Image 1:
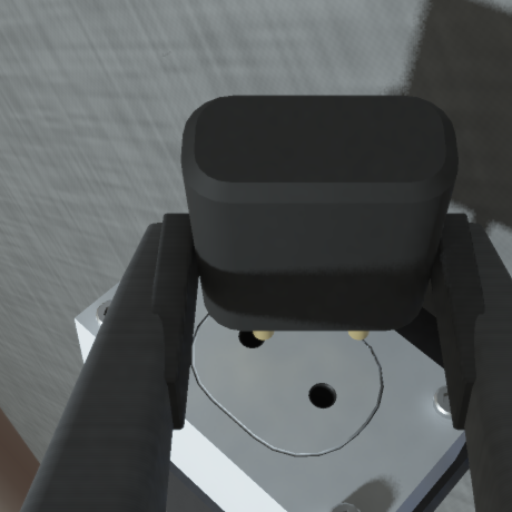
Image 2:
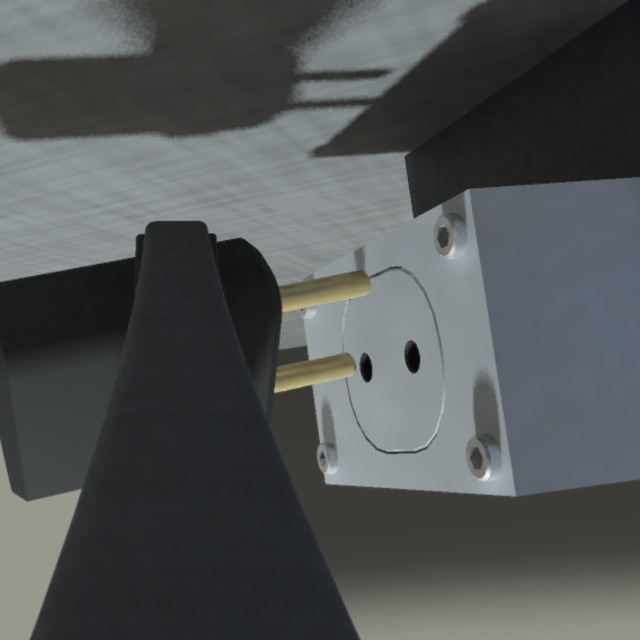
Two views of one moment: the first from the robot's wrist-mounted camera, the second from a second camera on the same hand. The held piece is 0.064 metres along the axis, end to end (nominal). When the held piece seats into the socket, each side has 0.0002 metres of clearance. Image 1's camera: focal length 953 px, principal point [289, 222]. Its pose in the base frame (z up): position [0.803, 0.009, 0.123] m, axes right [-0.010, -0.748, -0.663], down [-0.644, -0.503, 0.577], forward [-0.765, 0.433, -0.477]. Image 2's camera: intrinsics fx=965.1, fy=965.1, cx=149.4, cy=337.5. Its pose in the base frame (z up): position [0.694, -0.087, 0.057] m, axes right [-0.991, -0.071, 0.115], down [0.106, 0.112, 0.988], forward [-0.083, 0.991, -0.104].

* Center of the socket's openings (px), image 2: [387, 362]
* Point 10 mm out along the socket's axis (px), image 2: [334, 368]
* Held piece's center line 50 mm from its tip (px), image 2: [80, 382]
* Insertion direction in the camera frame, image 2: [0.98, -0.09, 0.20]
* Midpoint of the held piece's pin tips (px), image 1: [311, 331]
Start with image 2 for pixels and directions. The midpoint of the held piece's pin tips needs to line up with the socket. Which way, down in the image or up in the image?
Down
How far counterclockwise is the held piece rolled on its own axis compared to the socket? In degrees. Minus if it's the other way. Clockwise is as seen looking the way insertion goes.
42
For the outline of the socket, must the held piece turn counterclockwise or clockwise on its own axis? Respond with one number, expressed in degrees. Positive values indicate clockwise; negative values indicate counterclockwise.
42
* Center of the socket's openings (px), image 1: [286, 365]
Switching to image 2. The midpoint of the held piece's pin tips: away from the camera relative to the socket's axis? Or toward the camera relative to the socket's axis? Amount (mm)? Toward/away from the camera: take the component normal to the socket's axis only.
Away, 0.9 mm
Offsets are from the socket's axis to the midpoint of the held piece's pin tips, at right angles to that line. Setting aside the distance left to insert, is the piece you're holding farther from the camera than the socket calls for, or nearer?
Farther
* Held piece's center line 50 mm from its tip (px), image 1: [317, 193]
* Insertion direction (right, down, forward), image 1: [-0.08, 0.58, 0.81]
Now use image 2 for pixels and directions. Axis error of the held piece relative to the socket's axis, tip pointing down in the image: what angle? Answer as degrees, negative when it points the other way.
-6
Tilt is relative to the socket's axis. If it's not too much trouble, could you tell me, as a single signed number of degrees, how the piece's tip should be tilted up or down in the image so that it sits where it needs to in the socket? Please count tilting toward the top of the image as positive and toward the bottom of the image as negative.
-6°
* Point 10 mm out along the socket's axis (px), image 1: [290, 341]
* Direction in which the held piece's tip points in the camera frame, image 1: [0.00, 0.53, 0.85]
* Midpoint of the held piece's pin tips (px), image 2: [358, 324]
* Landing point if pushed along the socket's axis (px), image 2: [381, 322]
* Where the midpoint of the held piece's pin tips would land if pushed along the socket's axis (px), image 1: [309, 341]
